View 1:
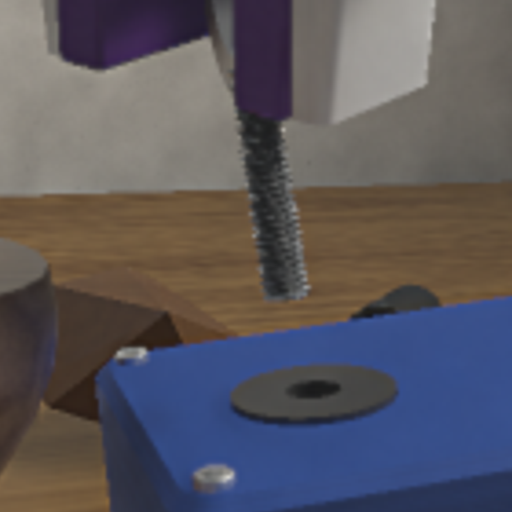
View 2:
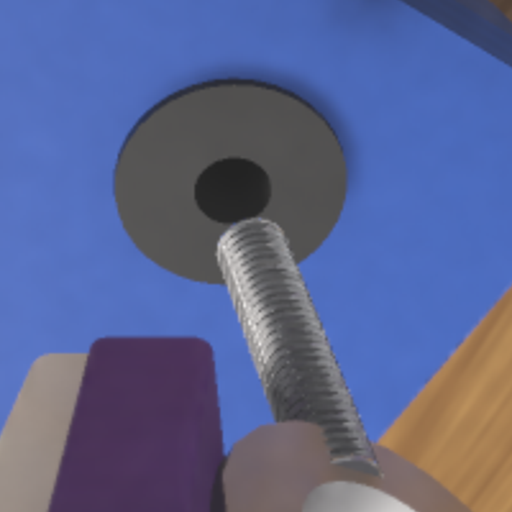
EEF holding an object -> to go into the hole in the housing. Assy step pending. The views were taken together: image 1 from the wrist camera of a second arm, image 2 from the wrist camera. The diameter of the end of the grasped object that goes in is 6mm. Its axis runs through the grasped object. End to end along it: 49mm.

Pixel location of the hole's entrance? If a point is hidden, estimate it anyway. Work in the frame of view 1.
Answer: [313, 389]

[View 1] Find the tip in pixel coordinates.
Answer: [286, 296]

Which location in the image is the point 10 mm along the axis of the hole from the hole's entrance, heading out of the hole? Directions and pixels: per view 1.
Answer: [307, 312]

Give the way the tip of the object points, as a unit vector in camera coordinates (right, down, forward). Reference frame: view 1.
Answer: [0.16, 0.97, 0.16]

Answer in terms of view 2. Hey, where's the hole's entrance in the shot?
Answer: [233, 191]

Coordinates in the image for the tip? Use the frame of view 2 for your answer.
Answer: [251, 246]

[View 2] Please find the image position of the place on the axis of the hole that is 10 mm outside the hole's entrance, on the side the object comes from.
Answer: [247, 259]

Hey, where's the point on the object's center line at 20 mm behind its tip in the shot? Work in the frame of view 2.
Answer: [313, 408]

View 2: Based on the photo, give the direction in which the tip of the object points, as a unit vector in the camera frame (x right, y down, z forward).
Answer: [-0.29, -0.73, 0.62]

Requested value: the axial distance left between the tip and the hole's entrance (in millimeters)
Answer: 13

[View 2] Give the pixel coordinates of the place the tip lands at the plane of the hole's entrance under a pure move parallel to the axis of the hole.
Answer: [232, 158]

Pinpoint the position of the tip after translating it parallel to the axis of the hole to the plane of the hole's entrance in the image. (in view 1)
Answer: [294, 397]

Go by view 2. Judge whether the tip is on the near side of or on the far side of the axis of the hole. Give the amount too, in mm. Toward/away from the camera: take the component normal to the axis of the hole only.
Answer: 3 mm to the near side

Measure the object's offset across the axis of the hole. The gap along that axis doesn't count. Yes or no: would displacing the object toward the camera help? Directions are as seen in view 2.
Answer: No

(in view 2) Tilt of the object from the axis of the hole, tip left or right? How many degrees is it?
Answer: 6° left

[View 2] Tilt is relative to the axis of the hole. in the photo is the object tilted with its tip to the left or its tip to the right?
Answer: left
